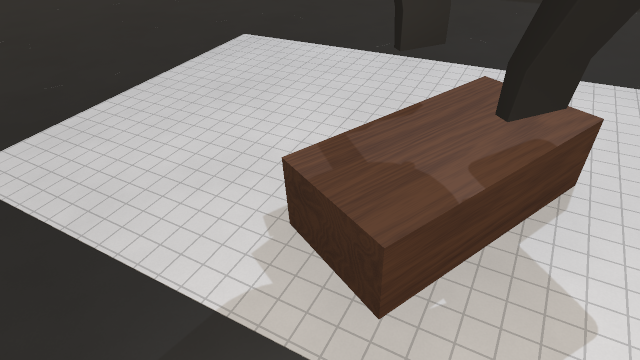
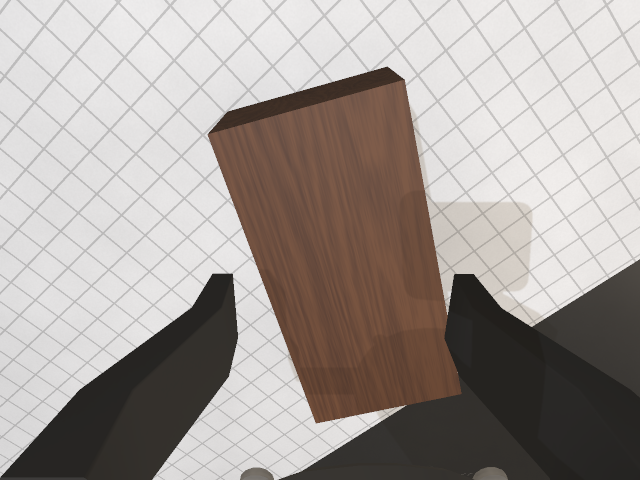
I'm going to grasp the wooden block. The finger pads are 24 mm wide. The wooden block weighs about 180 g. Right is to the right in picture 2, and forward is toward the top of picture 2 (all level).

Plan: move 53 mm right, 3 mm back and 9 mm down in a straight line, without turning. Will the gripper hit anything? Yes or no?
No
